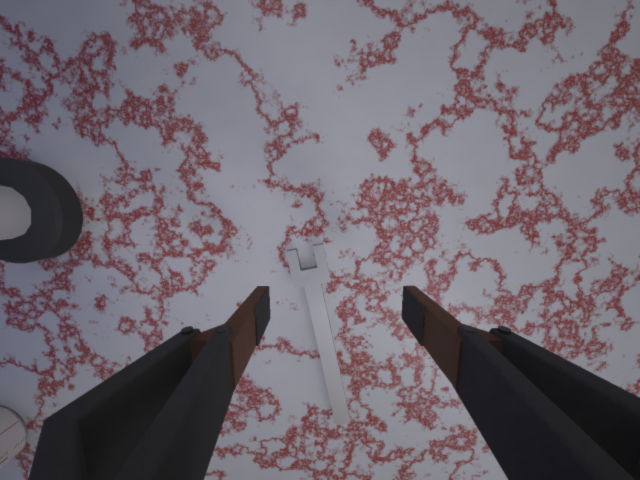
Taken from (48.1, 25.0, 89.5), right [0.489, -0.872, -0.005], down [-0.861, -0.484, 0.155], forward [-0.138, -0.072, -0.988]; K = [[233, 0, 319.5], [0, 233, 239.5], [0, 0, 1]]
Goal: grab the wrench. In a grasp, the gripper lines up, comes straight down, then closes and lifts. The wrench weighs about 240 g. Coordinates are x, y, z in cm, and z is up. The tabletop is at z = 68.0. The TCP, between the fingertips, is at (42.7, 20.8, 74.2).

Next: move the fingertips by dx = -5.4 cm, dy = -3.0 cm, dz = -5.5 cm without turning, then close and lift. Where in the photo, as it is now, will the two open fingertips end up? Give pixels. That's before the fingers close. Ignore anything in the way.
(284, 338) and (378, 338)

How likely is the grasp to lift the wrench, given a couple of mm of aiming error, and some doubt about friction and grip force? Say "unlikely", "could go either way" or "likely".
could go either way

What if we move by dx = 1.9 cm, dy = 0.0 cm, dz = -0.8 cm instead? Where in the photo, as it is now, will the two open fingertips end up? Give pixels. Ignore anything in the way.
(284, 276) and (412, 275)

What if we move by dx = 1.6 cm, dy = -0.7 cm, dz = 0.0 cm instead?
(289, 288) and (423, 288)

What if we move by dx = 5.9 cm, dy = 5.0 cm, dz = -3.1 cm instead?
(256, 192) and (374, 191)

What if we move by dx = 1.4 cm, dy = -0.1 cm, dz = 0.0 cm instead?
(280, 286) and (414, 286)

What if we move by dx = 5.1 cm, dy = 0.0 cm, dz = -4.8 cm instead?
(309, 230) and (415, 229)

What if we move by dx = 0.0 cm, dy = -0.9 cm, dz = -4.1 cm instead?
(289, 287) and (394, 287)

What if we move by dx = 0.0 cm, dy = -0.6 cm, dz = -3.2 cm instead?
(284, 289) and (394, 289)
